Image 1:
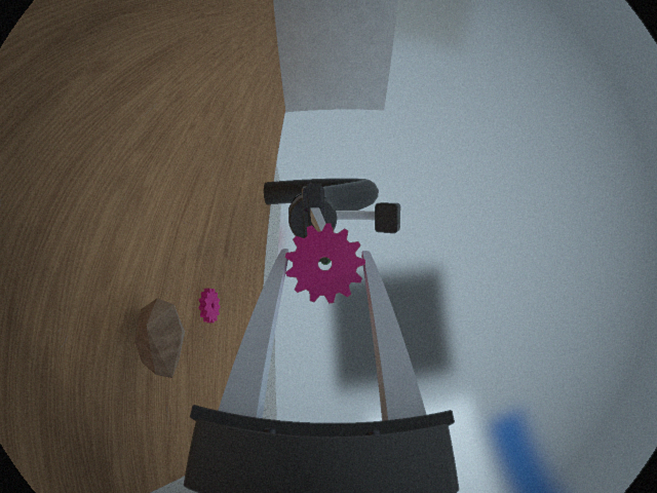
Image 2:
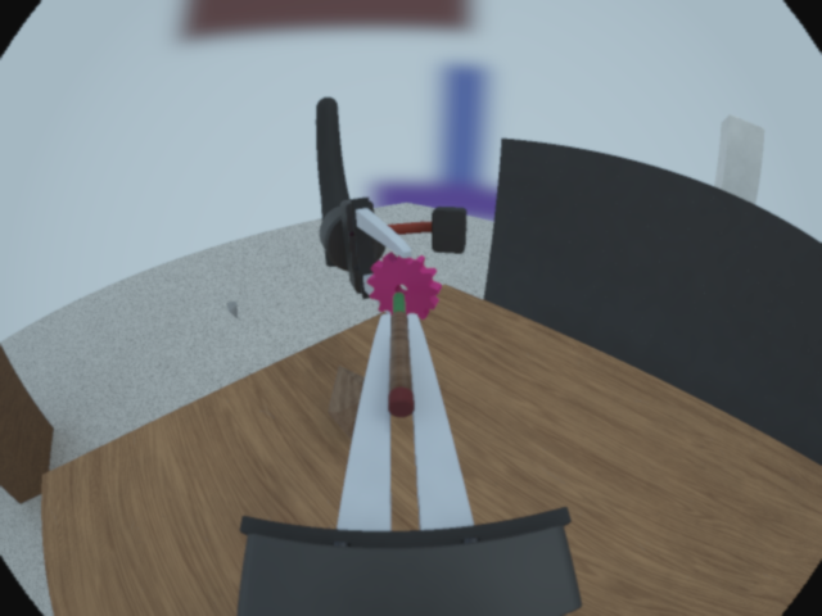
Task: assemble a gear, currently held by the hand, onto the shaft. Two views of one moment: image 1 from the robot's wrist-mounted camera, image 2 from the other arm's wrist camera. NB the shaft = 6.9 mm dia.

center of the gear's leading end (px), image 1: (324, 263)
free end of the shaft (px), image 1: (325, 261)
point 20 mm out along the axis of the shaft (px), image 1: (323, 272)
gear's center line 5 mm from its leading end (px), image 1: (324, 263)
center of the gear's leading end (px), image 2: (401, 290)
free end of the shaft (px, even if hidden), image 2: (398, 296)
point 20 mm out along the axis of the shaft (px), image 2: (398, 284)
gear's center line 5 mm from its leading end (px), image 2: (403, 287)
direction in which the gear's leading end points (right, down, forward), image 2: [-0.32, 0.46, -0.83]
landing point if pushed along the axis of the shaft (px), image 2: (401, 296)
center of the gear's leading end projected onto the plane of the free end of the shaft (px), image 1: (325, 259)
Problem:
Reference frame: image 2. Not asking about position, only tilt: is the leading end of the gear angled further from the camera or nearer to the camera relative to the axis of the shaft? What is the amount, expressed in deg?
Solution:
further, 3°
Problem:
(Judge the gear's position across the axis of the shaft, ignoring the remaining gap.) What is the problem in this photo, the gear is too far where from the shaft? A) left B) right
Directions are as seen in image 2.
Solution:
B
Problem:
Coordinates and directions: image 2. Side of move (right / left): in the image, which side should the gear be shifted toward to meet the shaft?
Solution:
Left
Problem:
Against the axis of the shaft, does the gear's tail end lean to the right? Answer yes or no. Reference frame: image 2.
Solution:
yes
